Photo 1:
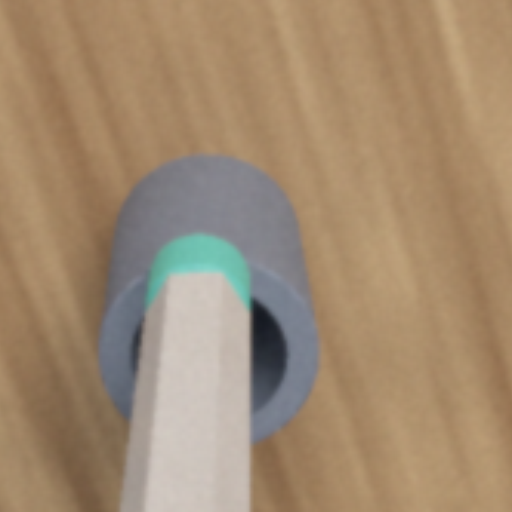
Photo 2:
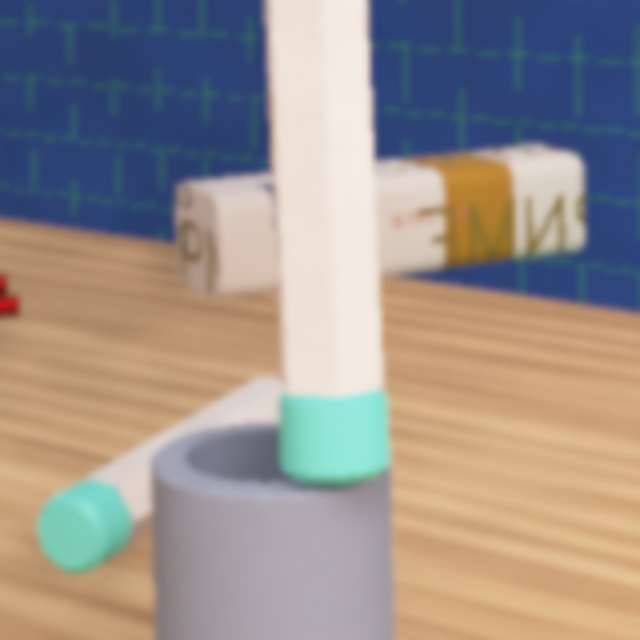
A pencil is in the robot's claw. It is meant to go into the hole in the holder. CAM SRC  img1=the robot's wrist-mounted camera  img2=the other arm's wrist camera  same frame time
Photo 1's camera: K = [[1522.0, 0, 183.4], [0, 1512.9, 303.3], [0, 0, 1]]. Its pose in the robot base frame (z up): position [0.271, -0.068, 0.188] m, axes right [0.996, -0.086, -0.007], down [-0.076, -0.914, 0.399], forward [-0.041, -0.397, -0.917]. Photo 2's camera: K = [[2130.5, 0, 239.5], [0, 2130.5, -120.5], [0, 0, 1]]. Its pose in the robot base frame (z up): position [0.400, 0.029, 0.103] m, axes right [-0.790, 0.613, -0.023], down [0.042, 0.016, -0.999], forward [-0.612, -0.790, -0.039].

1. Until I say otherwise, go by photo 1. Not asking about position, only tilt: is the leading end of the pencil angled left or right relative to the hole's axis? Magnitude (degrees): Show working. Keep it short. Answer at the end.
Leading end at (199,275)
30 mm back along its center line: (190,425)
If it were straight, that would be at (200,401)
The difference has a component of 11.0 px left
At about 11.04 px/mm, that's 11.0 / 11.04 = 1.0 mm
Its rear end leans asin(1.0 / 30) = 2° that way, so its leading end points right
Answer: 2° right

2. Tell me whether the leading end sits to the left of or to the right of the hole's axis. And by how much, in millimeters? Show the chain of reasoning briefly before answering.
Leading end at (199,275), hole at (209,357)
Gap along the axis ≈ 0.5 mm
Pushed straight in, it lands at (199,273)
Its miss has a component of 8.2 px left
Scale that way ≈ 9.1 px/mm
Offset = 8.2 / 9.1 = 0.9 mm
Answer: 0.9 mm left

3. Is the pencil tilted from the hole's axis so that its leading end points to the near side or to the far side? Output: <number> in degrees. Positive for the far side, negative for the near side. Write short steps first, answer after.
If it were straight, the pencil would be seen about 22° from end-on
It's seen about 27° from end-on
Its rear end leans 27 - 22 = 5° to the far side, so its leading end points to the near side
Answer: -5

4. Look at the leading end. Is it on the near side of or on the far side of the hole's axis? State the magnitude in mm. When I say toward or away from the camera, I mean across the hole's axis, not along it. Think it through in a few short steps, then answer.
Photo 1: leading end at (199,275), hole at (209,357)
Photo 2: leading end at (335,473), hole at (270,455)
Let g be the gap along the axis, d the offset away from photo 1's camera, and s the offset to the right in photo 1
s ≈ -0.9 mm
In photo 1 it looks -8.9 mm out along the axis: 0.43 g + 0.9 d + 0.01 s = -8.9
In photo 2 it looks -1.8 mm out along the axis: 0.95 g + 0.25 d - 0.17 s = -1.8
Solving: g = 0.6 mm, d = -10.2 mm
Answer: 10.2 mm to the near side

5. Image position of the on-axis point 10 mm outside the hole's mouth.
(209,398)

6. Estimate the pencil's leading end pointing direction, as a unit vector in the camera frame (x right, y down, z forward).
[0.04, -0.47, 0.88]

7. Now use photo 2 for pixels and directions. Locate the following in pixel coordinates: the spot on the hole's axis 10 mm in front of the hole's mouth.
(267,359)

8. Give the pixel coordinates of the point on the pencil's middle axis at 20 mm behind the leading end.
(326,270)

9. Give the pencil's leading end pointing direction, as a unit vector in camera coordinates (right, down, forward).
[0.04, 1.00, -0.05]

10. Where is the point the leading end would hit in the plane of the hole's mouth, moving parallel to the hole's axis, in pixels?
(335,478)

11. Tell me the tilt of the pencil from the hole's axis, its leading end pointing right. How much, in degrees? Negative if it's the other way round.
1

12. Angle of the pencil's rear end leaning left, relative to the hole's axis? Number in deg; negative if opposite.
1

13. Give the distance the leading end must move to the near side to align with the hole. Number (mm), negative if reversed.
-7.8

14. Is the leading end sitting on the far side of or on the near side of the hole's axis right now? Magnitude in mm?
7.8 mm to the near side
